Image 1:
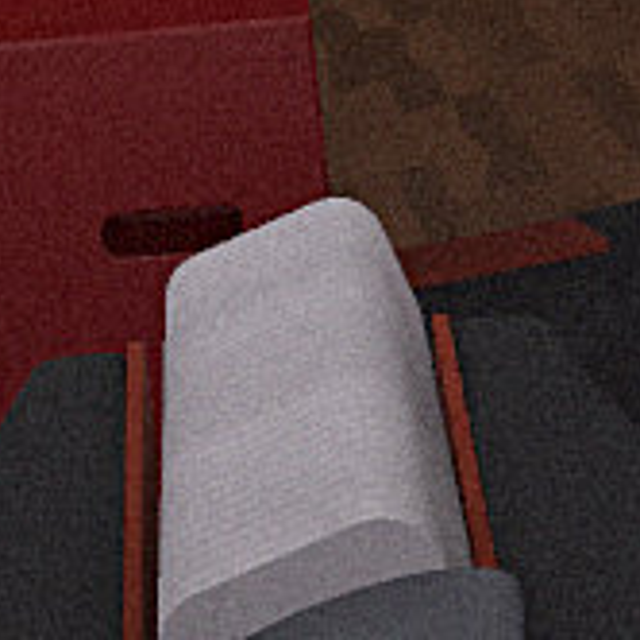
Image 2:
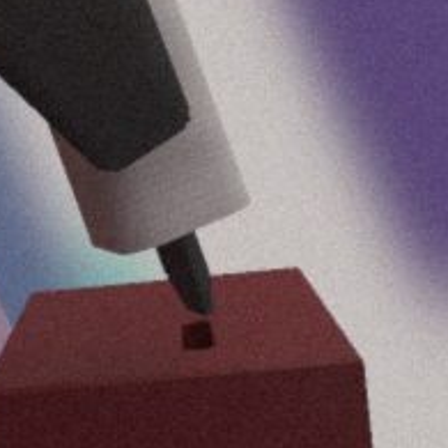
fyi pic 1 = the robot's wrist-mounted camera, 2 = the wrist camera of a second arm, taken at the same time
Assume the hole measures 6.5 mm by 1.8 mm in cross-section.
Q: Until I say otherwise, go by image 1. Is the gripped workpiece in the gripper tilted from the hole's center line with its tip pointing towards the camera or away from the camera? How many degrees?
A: Towards, 14°
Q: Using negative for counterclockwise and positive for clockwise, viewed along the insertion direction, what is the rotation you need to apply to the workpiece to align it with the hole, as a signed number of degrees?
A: +19°
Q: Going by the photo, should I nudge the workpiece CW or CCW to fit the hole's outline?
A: Nudge it 19° CW.
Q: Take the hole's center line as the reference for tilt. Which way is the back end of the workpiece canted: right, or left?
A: It's canted right.
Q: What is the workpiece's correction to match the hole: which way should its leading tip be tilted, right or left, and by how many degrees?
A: Right, 3 degrees
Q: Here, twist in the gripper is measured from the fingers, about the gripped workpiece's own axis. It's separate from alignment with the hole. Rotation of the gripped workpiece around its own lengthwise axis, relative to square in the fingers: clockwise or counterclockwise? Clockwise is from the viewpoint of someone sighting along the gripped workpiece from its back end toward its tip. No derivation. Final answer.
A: Counterclockwise
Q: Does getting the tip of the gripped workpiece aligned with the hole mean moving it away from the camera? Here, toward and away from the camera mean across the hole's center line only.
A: Yes
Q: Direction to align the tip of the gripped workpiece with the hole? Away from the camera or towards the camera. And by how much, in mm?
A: Away, 1 mm
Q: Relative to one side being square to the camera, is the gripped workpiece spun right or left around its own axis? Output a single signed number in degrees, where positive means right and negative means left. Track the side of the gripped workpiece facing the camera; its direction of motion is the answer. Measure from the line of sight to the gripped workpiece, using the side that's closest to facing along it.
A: -20
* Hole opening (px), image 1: (173, 232)
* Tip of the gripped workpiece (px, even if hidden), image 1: (287, 237)
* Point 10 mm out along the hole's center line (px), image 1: (161, 320)
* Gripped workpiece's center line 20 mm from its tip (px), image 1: (321, 616)
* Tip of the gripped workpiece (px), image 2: (200, 310)
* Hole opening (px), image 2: (196, 334)
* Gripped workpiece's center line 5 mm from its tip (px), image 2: (169, 225)
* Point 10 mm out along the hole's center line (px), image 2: (179, 169)
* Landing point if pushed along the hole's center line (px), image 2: (205, 359)
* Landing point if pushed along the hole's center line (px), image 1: (286, 216)
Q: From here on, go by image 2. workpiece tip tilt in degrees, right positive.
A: 14
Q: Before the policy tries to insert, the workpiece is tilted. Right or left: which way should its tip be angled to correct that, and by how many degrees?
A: Left, 14 degrees
